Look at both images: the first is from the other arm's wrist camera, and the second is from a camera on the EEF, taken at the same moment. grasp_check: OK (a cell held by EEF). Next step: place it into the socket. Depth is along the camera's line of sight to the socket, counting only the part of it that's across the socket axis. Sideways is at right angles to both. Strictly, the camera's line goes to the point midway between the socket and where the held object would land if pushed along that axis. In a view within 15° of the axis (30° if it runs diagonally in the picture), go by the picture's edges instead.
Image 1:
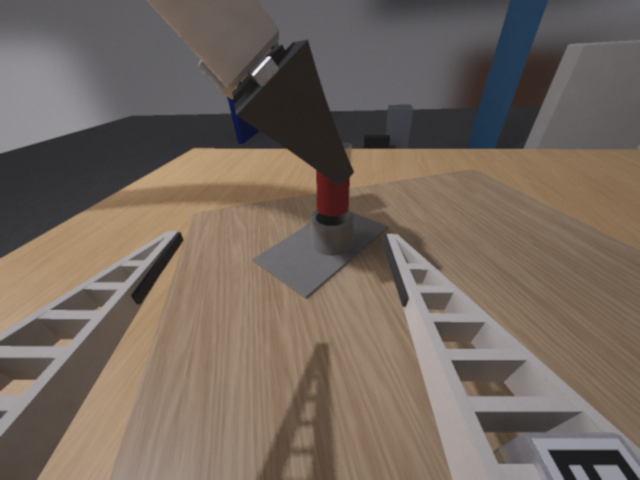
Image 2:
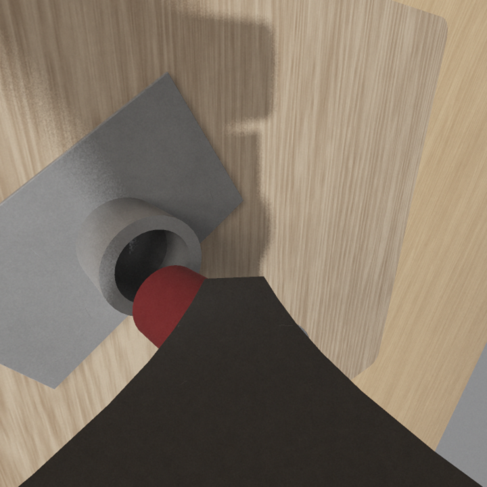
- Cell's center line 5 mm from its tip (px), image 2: [176, 307]
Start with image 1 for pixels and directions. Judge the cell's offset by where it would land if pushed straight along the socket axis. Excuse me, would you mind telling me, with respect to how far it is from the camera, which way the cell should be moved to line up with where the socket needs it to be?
Farther from the camera
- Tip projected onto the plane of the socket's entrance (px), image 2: [153, 287]
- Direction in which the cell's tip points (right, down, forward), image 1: [0.01, 0.85, 0.53]
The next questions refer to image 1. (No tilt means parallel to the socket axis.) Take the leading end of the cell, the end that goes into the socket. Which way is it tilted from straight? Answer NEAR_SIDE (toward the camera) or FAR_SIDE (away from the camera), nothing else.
NEAR_SIDE
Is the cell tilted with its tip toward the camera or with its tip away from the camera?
It's tilted 5° with its tip toward the camera.
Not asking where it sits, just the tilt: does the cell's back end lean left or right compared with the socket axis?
Right
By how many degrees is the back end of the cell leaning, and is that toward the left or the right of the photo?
2°, toward the right.
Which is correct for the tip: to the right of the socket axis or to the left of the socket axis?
Right
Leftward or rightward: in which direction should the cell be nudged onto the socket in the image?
Leftward
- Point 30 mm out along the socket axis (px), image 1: [331, 185]
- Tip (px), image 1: [332, 209]
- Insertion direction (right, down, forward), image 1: [0.05, 0.80, 0.60]
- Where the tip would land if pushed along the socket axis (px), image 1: [332, 221]
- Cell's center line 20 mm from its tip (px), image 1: [333, 185]
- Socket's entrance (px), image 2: [155, 267]
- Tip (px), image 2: [169, 302]
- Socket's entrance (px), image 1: [331, 217]
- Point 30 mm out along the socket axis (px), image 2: [198, 305]
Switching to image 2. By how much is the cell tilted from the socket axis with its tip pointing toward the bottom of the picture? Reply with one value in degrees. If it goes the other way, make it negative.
5
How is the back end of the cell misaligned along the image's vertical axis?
Tilted up
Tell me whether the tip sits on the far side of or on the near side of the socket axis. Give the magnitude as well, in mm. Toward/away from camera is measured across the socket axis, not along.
Far side, 5 mm
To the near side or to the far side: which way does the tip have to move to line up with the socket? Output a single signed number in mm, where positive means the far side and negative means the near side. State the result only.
-5
